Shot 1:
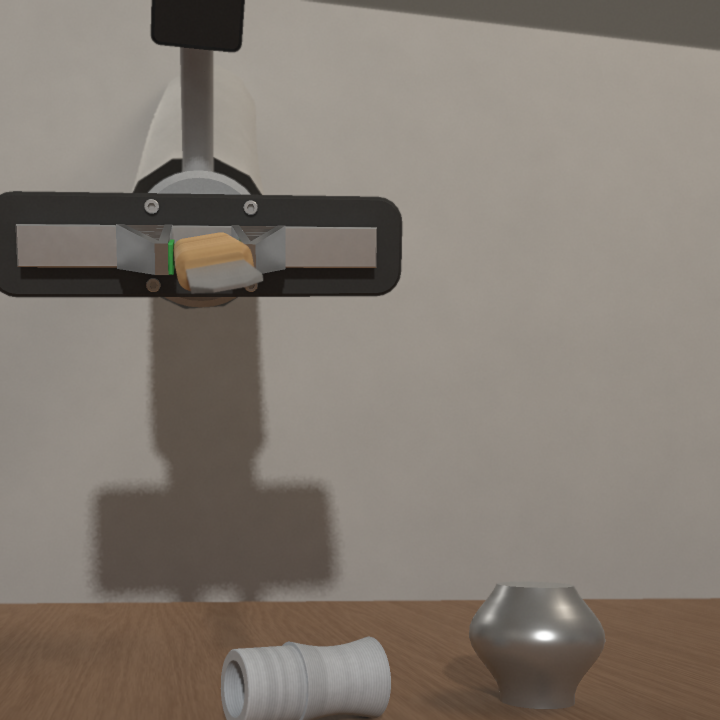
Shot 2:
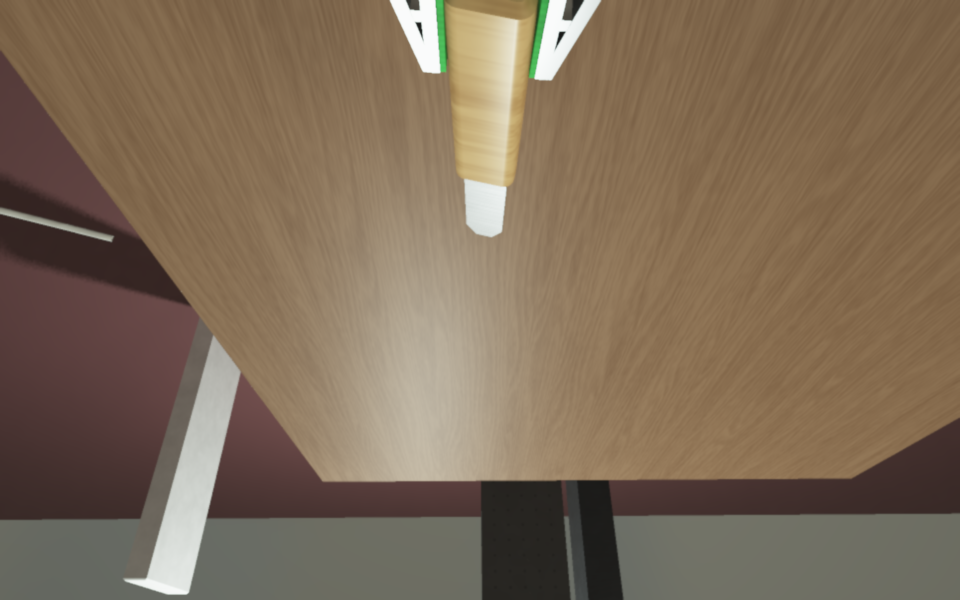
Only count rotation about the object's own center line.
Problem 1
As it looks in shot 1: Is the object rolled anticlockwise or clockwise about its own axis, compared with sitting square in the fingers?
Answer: anticlockwise
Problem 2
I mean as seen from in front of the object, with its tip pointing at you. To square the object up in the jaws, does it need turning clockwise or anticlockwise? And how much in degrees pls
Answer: 10.0° clockwise
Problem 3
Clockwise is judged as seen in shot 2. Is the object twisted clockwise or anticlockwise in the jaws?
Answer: clockwise
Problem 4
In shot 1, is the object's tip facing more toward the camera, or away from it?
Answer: toward
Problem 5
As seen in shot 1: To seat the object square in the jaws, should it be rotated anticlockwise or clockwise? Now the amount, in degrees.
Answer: 10.0° clockwise
